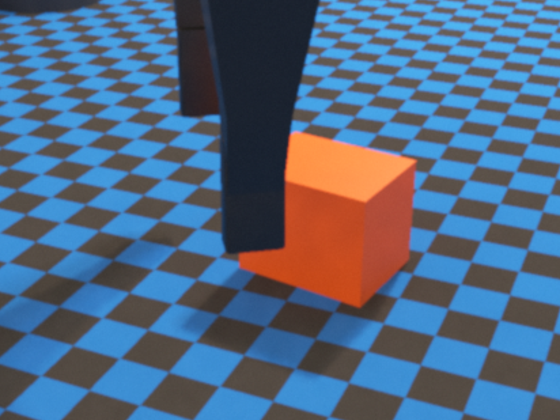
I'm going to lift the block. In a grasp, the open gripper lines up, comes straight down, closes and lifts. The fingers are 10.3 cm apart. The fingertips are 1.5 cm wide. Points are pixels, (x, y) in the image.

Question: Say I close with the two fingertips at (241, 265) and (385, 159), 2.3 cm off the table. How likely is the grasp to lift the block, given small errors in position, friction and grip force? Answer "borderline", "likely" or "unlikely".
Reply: likely
